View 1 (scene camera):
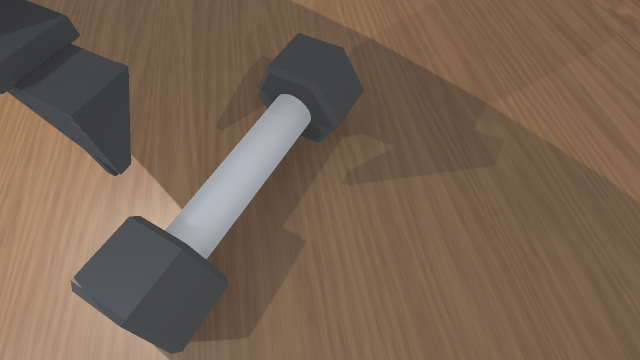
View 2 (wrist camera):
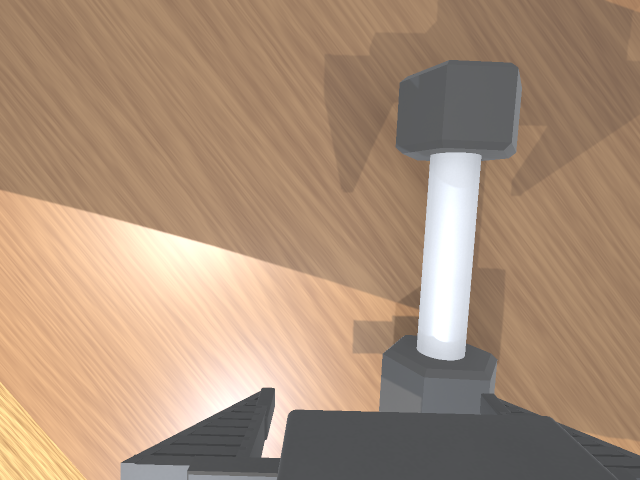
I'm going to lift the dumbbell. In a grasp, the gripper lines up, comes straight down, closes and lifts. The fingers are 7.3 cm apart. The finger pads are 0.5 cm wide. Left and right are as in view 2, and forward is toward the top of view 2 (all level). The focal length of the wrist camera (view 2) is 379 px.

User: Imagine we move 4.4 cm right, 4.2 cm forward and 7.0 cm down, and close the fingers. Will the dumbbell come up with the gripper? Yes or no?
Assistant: Yes

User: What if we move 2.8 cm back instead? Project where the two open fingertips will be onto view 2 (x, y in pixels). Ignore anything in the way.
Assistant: (275, 470) and (477, 475)

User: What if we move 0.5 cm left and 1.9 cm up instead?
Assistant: (251, 429) and (490, 435)
